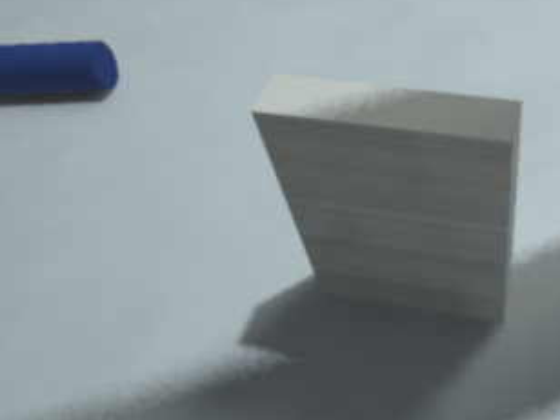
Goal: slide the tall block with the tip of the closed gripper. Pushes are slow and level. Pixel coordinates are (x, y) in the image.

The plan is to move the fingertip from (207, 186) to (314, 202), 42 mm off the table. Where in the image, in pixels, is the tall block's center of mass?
(404, 215)

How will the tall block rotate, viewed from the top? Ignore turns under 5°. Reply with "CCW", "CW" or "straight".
straight
